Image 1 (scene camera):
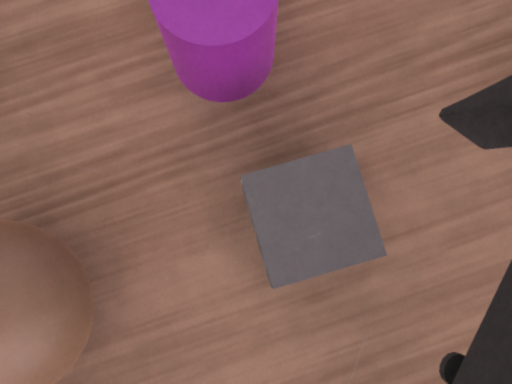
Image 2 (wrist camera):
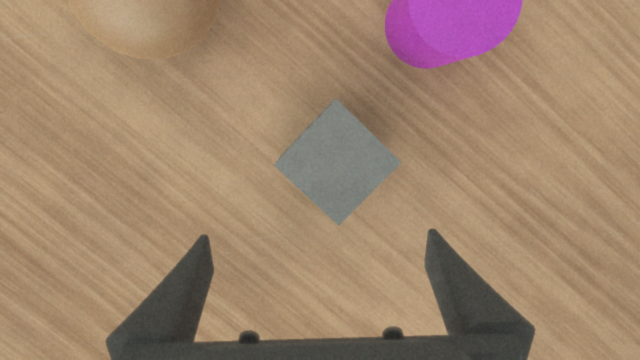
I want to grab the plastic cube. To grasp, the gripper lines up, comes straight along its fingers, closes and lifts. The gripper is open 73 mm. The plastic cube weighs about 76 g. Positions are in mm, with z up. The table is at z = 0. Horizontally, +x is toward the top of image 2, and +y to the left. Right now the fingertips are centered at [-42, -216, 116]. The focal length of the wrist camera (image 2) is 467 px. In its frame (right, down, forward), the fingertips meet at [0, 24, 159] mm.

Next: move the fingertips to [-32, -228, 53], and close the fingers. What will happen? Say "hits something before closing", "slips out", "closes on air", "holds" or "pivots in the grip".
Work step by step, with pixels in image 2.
Open fingertips: [267, 189] and [422, 185]
Their height above the table: 53 mm
Way in: clear.
Between the pads: nothing. They close 6 mm short of it.
Answer: closes on air

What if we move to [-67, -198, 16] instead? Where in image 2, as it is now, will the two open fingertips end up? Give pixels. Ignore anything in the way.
[219, 239] and [350, 235]

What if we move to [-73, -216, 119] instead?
[212, 341] and [424, 335]
